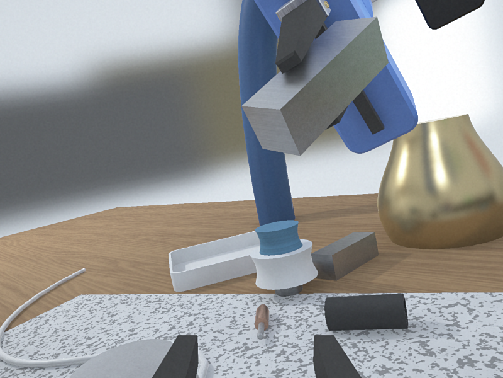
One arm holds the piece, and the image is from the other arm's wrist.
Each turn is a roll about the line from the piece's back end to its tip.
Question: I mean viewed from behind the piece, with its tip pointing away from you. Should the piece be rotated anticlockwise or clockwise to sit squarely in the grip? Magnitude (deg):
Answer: clockwise, 16.4°
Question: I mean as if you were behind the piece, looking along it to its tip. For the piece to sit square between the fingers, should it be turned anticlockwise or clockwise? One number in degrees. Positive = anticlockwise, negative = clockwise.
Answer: -16.4
